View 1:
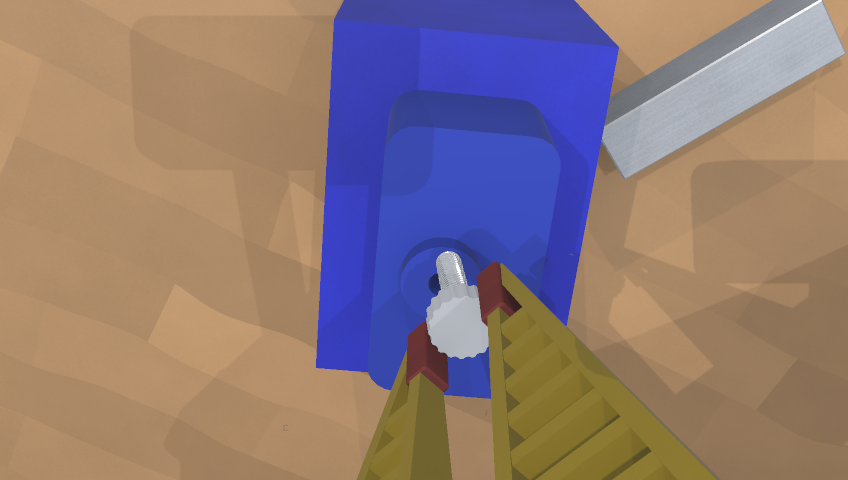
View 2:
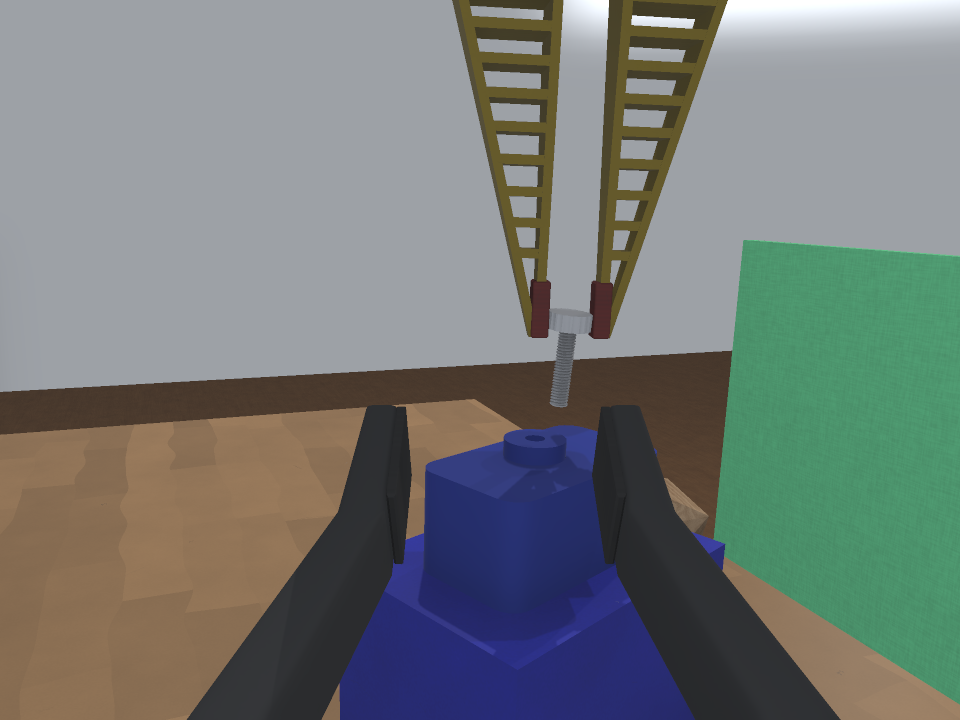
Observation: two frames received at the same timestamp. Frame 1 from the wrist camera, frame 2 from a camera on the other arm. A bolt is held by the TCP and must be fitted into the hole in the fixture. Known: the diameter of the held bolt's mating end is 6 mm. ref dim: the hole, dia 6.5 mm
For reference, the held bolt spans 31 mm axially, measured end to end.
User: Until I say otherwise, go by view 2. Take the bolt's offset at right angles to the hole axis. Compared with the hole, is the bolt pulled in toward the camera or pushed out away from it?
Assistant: Pushed out
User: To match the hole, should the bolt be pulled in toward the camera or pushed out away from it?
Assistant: Pulled in
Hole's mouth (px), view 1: (441, 284)
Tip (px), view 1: (448, 262)
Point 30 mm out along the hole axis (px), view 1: (443, 348)
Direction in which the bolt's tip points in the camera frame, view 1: [-0.07, -0.40, 0.91]
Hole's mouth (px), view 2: (535, 438)
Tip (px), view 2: (558, 404)
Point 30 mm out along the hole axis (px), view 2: (539, 346)
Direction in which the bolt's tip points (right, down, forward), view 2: [-0.10, 0.97, 0.23]
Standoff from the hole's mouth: 9.5 mm
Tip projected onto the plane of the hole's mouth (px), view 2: (556, 432)
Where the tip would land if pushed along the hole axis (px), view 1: (447, 245)
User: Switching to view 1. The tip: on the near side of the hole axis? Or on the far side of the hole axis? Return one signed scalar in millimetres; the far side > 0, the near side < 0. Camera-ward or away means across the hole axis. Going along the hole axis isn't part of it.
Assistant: -10.6
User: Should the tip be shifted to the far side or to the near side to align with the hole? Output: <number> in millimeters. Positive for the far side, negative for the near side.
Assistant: 10.6
